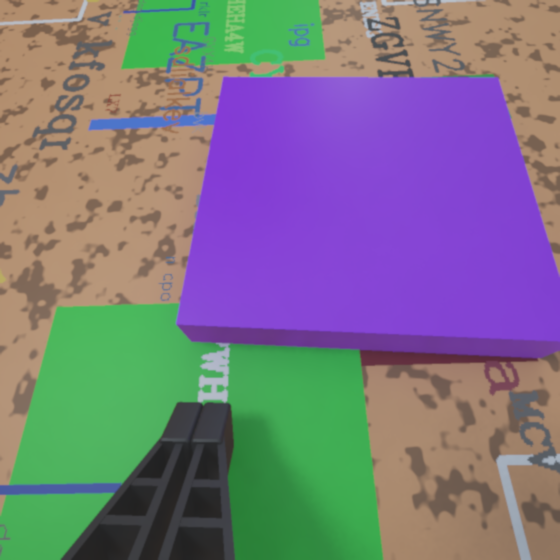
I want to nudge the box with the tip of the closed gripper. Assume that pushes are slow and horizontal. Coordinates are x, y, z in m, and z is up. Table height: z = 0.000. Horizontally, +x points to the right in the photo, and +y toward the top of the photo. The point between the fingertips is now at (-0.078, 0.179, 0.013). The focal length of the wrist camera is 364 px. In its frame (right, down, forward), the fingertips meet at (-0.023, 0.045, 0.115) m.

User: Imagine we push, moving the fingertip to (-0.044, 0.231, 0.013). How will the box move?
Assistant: It slides along with almost no turn.

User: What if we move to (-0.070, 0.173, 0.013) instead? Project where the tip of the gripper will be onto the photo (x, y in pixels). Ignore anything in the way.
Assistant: (230, 443)
